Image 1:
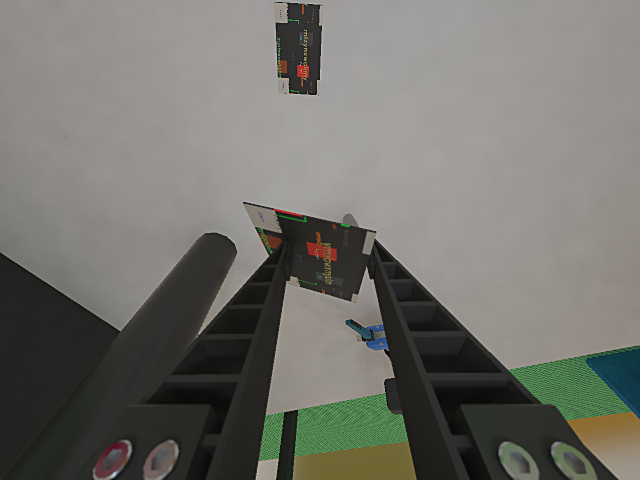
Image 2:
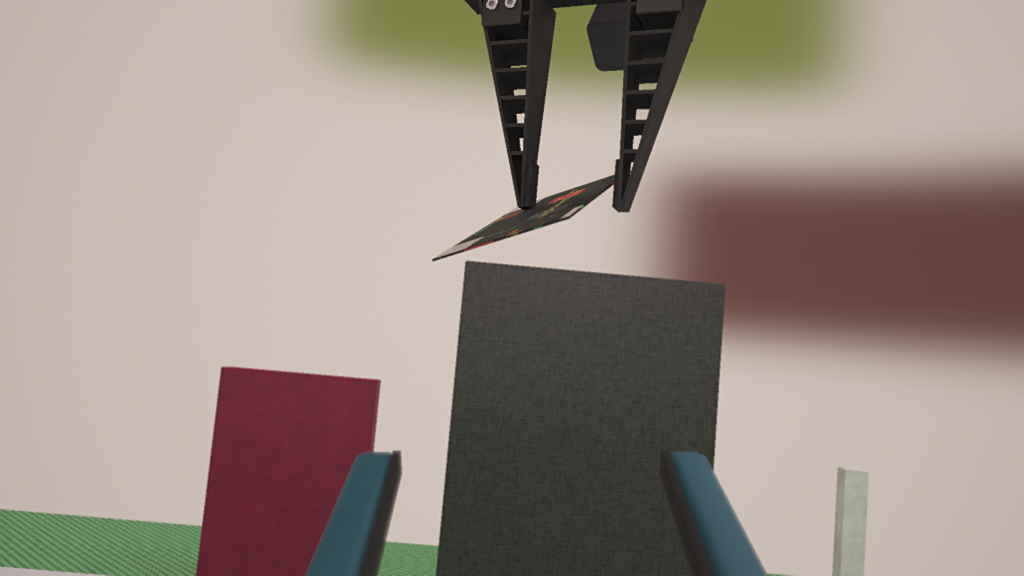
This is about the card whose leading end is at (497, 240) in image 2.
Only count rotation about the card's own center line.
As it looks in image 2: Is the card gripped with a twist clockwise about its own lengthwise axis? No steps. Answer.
No
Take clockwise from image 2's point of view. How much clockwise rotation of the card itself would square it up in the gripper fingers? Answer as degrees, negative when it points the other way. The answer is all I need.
+17.6
